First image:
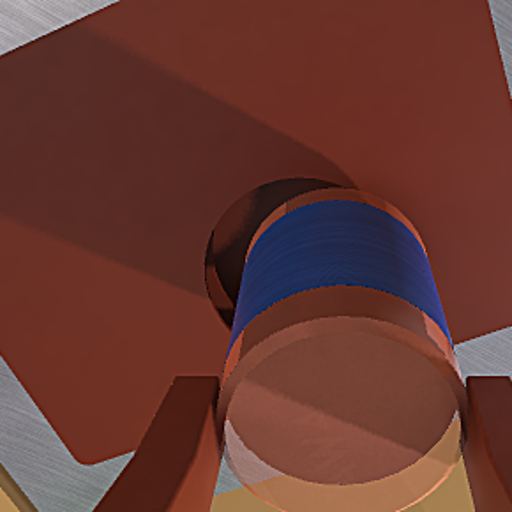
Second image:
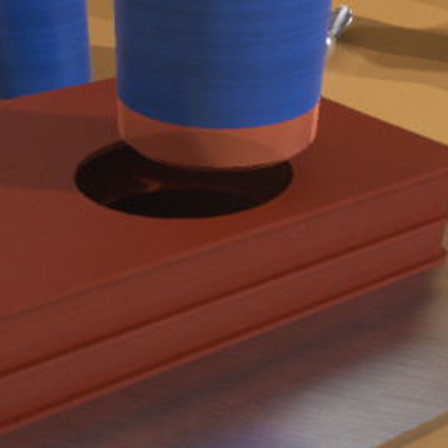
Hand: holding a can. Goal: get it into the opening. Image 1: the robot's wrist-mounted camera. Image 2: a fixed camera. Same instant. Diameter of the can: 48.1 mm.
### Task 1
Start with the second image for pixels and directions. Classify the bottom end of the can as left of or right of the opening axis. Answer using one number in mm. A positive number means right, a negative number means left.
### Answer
+8.1

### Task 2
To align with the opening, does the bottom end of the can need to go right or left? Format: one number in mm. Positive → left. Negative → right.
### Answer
+8.1

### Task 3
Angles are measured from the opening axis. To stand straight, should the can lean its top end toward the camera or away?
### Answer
away

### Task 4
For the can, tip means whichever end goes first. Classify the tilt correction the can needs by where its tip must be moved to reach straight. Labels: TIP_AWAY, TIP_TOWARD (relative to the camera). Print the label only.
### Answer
TIP_TOWARD

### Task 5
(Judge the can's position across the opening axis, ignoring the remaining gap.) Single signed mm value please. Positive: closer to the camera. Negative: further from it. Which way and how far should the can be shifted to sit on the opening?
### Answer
5.4

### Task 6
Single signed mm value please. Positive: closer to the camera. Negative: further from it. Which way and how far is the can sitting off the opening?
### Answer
-5.4

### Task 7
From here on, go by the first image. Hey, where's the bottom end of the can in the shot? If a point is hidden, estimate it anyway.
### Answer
(336, 276)

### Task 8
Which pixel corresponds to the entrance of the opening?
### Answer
(303, 277)

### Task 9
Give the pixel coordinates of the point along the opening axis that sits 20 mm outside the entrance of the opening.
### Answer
(300, 308)

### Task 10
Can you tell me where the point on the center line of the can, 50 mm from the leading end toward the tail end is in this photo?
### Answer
(340, 376)

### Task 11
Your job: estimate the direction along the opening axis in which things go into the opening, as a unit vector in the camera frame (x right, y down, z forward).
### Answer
[-0.01, -0.55, 0.83]

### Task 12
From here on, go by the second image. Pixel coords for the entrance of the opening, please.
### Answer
(183, 170)

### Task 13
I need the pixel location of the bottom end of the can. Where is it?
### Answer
(216, 133)

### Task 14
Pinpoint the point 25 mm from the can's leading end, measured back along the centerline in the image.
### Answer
(221, 25)

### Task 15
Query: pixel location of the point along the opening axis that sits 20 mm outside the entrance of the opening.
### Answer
(182, 87)

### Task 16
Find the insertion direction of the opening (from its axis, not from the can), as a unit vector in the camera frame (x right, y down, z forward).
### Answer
[0.02, 0.79, 0.61]

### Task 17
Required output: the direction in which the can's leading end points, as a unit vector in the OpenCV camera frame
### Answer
[0.00, 0.77, 0.64]

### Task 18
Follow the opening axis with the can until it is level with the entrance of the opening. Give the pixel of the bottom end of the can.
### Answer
(215, 162)

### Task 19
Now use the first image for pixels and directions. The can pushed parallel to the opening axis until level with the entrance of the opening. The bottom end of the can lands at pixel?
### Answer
(336, 265)

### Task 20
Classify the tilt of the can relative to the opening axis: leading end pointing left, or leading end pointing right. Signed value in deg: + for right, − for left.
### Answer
-1

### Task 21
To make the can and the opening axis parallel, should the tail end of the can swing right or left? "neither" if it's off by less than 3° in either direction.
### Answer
neither

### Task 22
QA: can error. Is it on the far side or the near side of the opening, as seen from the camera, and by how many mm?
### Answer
Near side, 3.9 mm

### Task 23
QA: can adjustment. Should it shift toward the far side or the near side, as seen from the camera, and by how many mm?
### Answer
Far side, 3.9 mm
